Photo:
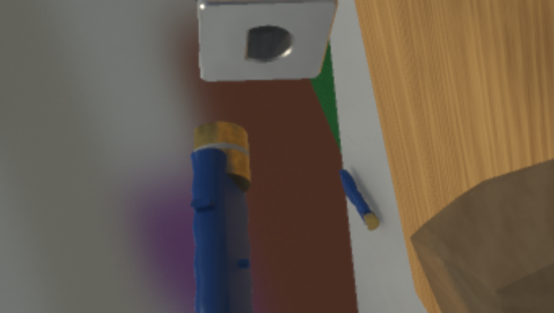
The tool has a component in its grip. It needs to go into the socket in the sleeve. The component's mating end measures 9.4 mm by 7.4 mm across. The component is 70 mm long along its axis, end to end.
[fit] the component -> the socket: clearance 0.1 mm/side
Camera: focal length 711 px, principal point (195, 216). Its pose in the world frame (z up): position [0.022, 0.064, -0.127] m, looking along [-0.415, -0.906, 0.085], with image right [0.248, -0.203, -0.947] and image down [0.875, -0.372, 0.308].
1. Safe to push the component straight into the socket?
Not yet. Turn the component 22 degrees clockwise, as seen from its back end. Shift the component 8 mm right and 1 mm away from the camera. Then guide it straight in.
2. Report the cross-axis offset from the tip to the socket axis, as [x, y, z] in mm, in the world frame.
[1.9, -2.3, -8.1]
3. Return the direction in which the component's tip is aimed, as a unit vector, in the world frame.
[-0.97, 0.00, -0.23]
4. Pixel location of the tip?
(218, 135)
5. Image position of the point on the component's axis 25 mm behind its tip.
(224, 285)
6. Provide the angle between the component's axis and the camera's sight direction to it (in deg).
61 degrees
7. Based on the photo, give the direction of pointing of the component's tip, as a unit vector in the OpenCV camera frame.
[-0.03, -0.92, 0.39]
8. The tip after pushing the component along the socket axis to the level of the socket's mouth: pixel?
(214, 43)
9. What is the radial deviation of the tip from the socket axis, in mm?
9 mm
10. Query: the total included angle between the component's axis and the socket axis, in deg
0 degrees
